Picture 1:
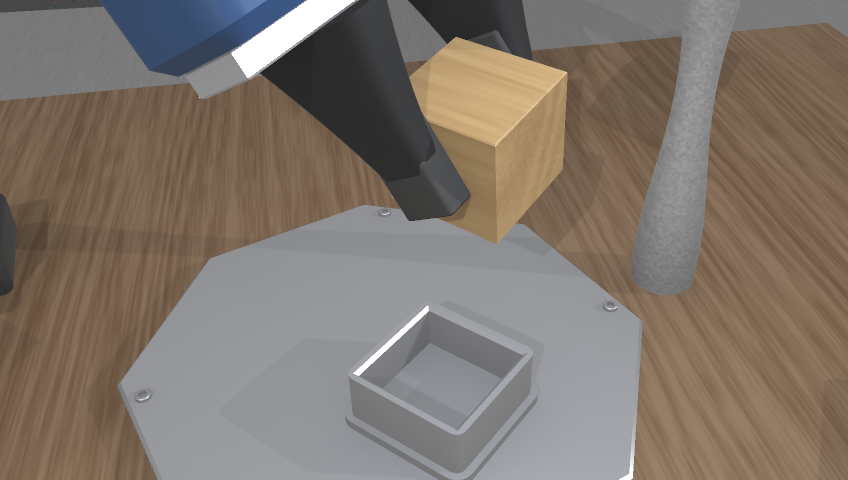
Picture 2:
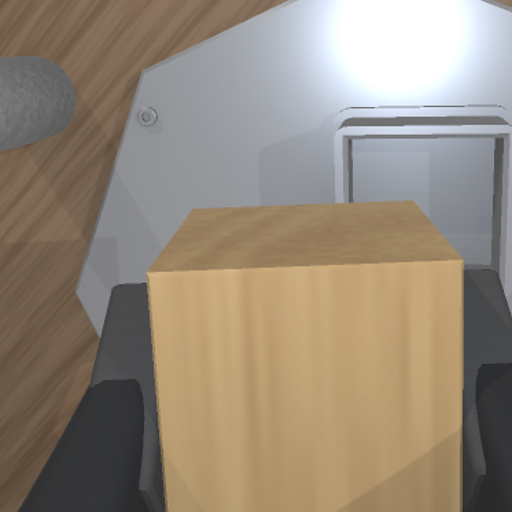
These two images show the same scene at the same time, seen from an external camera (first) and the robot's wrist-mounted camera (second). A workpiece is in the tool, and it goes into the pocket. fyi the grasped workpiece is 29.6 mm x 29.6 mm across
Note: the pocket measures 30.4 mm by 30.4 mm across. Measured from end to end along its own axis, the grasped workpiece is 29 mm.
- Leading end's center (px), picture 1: (477, 184)
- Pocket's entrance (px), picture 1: (441, 362)
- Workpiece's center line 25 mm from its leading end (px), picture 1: (474, 99)
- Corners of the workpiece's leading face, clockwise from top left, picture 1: (391, 199), (461, 132), (562, 170), (497, 245)
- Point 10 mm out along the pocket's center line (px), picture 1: (441, 334)
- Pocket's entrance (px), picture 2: (424, 214)
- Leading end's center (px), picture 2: (307, 308)
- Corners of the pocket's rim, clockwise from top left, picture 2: (347, 139), (504, 138), (499, 286), (350, 284)
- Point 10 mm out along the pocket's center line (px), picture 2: (426, 228)
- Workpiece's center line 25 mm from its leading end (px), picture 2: (310, 396)
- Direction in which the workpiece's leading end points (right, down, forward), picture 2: [-0.03, -0.17, 0.98]
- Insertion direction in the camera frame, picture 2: [0.12, -0.22, 0.97]
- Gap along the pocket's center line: 4.46 cm
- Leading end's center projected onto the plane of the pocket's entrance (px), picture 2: (336, 220)
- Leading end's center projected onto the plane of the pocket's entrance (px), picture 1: (475, 322)

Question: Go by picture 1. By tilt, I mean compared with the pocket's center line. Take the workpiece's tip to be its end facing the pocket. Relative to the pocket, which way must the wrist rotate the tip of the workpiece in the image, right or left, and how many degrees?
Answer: Left, 2.7 degrees

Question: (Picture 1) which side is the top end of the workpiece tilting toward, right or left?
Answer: left

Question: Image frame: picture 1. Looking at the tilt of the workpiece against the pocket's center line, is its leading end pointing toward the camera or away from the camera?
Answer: Away

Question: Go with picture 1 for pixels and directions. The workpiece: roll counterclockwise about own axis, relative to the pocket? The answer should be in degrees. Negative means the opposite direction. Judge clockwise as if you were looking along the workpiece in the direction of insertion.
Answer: 0.4

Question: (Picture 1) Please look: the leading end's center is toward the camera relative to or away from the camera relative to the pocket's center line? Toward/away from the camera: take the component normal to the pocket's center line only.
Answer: Away

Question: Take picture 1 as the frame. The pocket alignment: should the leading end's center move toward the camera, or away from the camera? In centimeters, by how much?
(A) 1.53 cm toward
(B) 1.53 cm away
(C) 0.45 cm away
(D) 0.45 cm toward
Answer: A

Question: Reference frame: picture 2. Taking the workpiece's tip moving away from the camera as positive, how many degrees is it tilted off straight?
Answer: 3.5°
